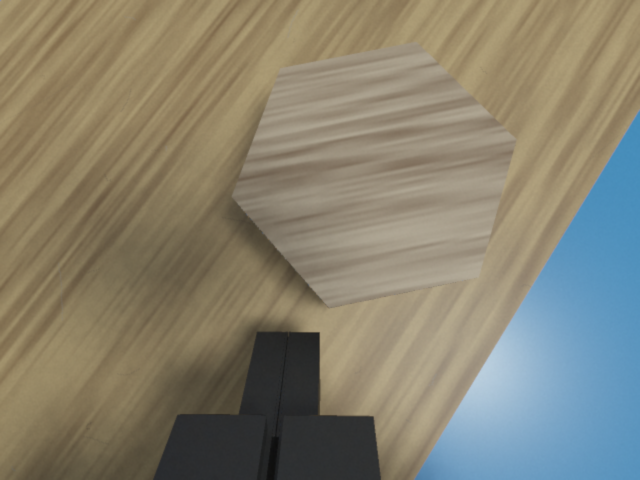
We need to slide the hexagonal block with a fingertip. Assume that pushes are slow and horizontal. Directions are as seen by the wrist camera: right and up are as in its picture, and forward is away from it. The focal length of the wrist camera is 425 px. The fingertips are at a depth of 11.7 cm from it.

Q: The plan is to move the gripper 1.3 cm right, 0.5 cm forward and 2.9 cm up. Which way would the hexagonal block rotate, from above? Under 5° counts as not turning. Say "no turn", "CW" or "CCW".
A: no turn

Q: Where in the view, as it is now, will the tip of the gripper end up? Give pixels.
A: [335, 258]

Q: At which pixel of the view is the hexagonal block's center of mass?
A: [370, 182]
